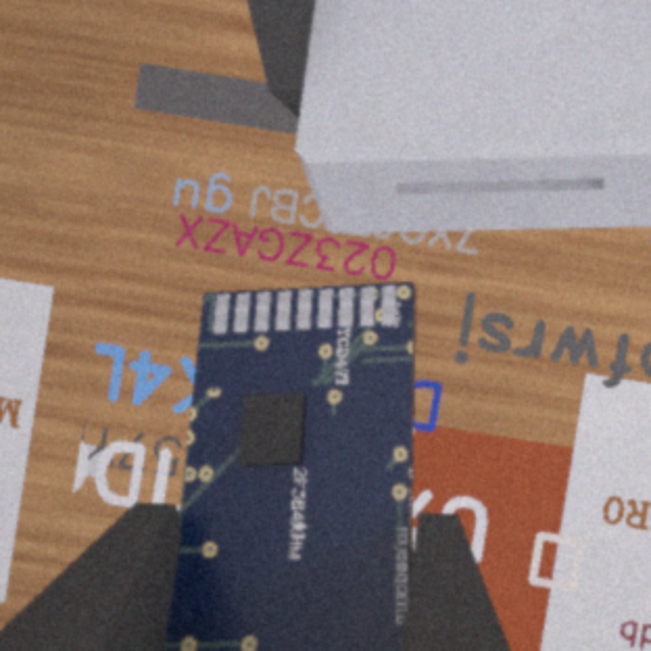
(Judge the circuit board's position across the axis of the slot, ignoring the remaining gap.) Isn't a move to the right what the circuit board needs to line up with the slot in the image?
Yes
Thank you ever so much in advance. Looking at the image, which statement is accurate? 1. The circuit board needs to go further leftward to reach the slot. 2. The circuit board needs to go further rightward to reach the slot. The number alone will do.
2
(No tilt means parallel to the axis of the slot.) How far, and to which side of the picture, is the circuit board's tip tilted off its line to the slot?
2° to the left
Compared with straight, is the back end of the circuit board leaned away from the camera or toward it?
Away from the camera
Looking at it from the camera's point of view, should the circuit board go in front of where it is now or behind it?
front
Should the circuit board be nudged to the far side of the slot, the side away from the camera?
No
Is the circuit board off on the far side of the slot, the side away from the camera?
Yes
